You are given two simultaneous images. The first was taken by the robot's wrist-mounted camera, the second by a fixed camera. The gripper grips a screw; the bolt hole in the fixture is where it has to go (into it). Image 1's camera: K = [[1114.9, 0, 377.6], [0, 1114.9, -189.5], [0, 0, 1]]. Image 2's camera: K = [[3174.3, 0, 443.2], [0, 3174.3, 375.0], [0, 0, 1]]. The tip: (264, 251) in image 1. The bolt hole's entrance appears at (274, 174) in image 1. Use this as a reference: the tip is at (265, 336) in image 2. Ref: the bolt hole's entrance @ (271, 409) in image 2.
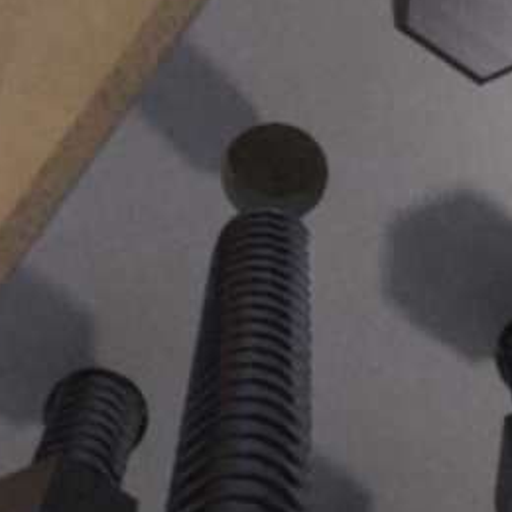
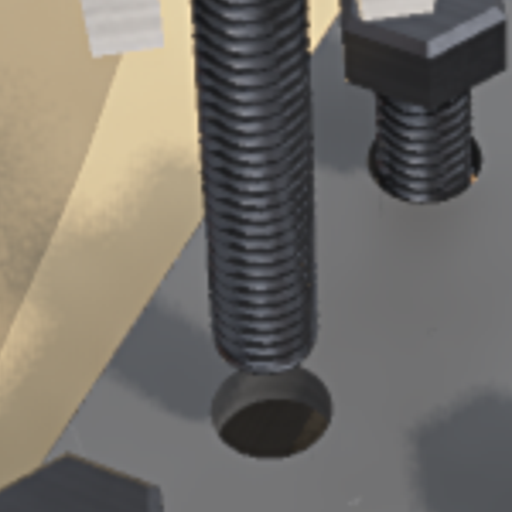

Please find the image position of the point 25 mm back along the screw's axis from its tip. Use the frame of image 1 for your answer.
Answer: (240, 485)

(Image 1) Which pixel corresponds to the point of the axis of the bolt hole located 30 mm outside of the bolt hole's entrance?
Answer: (240, 396)

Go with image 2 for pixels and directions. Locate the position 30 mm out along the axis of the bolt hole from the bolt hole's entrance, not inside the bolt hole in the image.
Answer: (248, 152)

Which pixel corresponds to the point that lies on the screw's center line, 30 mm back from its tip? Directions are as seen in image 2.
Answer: (252, 59)

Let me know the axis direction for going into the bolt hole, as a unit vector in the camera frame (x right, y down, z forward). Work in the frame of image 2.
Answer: [0.01, 0.60, 0.80]

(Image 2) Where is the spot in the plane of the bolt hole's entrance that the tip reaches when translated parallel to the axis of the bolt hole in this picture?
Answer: (273, 422)

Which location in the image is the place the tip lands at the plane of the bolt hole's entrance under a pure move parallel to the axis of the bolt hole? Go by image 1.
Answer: (273, 187)

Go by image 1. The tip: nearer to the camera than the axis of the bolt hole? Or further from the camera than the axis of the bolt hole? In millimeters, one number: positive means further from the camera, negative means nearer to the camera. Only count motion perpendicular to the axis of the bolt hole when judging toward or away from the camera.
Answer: 1

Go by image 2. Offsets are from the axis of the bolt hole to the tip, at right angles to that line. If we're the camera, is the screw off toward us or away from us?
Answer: toward us

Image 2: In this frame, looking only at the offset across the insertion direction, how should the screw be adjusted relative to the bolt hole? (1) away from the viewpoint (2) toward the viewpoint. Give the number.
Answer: 1
